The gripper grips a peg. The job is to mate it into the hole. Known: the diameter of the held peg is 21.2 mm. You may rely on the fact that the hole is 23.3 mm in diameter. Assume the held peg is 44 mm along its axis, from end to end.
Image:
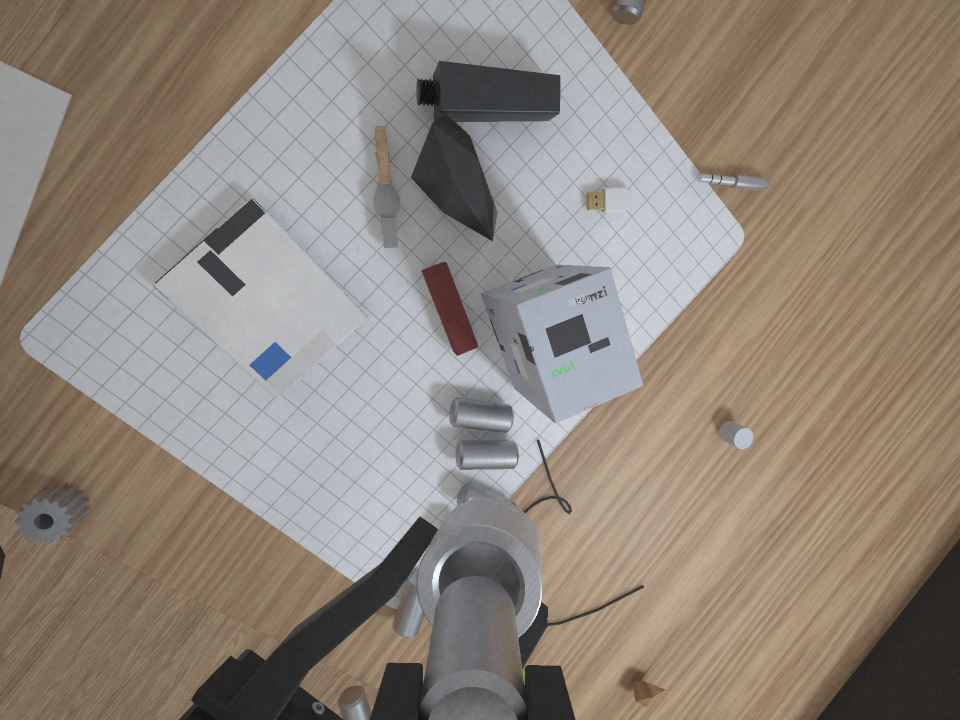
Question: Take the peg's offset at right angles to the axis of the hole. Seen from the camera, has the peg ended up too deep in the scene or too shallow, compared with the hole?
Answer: Too deep

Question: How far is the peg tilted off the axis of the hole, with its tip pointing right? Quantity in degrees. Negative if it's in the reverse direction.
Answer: -6.5

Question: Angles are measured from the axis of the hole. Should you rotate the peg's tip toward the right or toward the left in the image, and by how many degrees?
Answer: Toward the right, 6.5°
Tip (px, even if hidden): x=474, y=611
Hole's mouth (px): x=478, y=587
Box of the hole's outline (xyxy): [437, 546, 519, 628]
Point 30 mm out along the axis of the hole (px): x=462, y=646
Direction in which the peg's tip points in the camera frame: [0.00, -0.04, 1.00]
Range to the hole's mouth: 16.4 cm
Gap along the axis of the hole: 7.3 mm
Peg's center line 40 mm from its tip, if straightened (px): x=449, y=712
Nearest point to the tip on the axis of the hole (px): x=475, y=599
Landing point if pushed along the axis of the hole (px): x=478, y=599
